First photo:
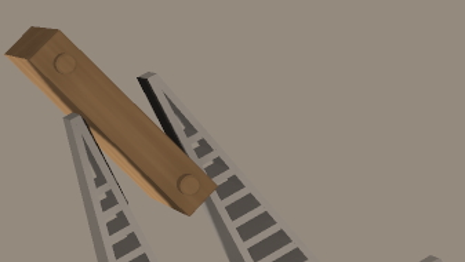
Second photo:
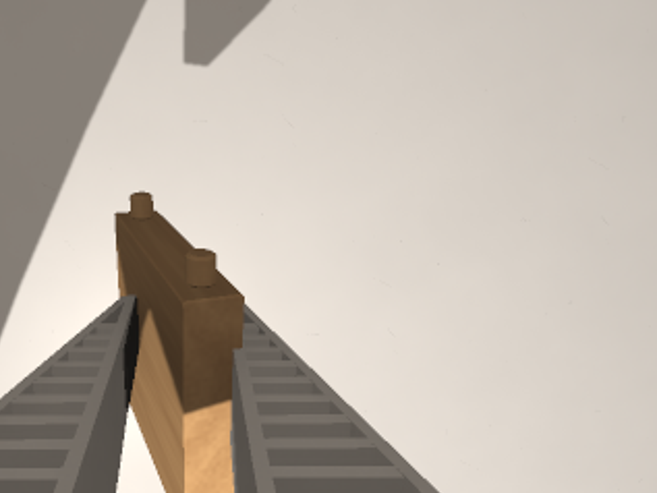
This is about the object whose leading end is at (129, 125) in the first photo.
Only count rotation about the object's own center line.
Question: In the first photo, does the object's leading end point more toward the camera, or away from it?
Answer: toward
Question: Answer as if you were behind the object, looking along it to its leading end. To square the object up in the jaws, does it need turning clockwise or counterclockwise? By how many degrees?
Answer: counterclockwise, 18 deg
